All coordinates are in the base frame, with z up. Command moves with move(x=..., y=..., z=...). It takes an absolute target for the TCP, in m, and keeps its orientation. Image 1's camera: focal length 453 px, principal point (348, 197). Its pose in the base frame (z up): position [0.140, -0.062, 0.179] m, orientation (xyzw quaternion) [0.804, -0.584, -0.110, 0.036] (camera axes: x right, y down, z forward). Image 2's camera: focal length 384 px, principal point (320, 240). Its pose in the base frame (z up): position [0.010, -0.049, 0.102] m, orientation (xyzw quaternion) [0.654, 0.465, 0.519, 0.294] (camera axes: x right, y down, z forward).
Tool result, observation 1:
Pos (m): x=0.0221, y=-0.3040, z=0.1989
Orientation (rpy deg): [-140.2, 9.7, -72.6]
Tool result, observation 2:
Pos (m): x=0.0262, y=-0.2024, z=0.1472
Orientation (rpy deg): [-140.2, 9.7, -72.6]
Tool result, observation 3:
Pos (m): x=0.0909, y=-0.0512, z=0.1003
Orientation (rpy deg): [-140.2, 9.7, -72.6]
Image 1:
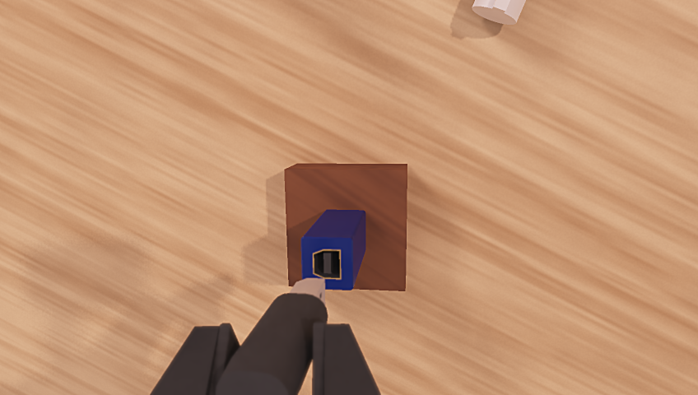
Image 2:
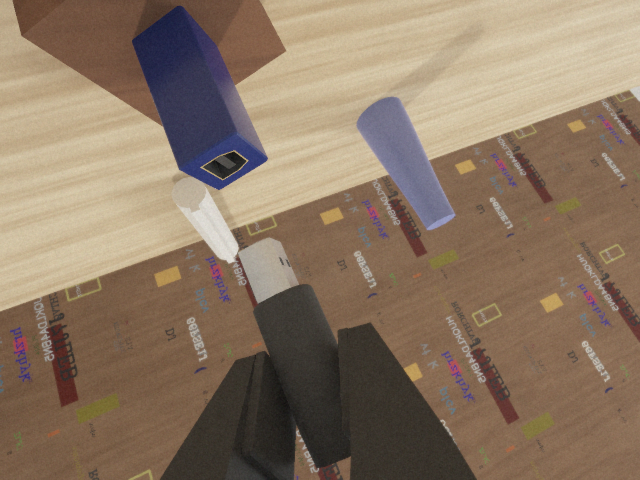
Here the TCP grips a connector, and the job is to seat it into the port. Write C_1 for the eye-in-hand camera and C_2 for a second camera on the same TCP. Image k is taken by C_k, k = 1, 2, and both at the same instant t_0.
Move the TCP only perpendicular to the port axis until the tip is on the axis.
move(x=0.0909, y=-0.0512, z=0.1003)

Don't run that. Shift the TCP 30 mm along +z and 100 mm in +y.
move(x=0.0909, y=0.0488, z=0.1303)

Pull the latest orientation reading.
[-140.2, 9.7, -72.6]
